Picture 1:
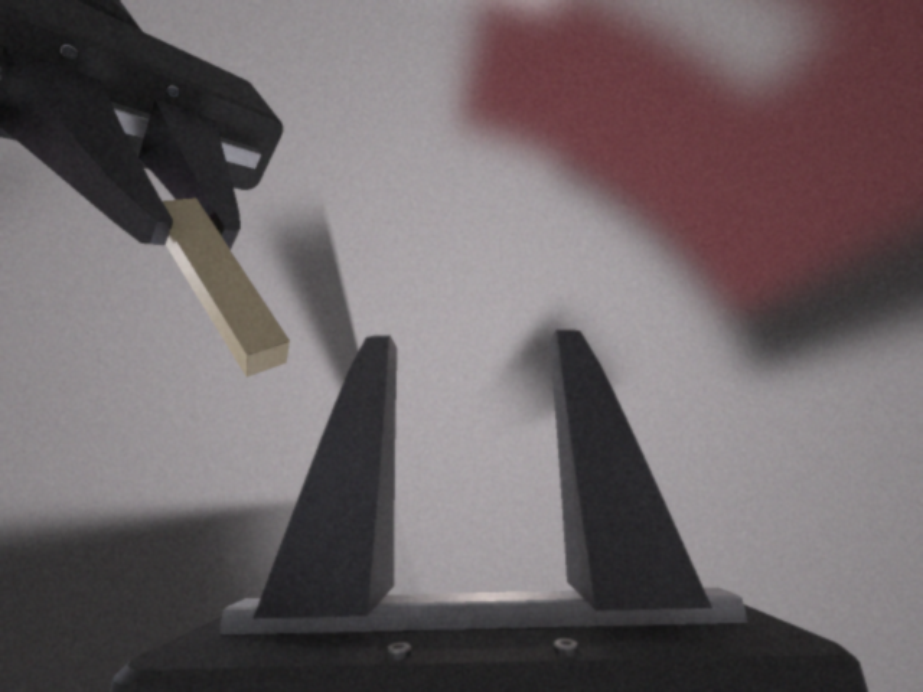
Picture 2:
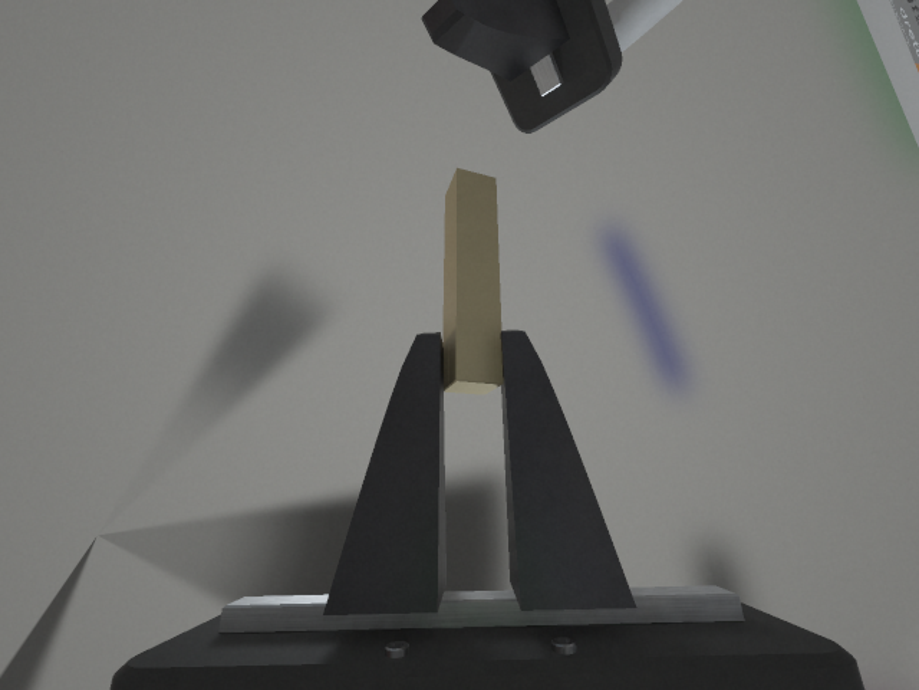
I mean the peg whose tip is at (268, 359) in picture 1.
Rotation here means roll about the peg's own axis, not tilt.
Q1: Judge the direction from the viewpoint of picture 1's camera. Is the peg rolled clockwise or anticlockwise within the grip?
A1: anticlockwise
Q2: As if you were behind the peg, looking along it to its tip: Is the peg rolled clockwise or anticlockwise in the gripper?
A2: clockwise
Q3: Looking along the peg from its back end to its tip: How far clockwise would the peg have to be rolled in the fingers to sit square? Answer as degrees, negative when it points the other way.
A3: -20
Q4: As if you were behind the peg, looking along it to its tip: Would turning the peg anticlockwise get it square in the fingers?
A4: yes
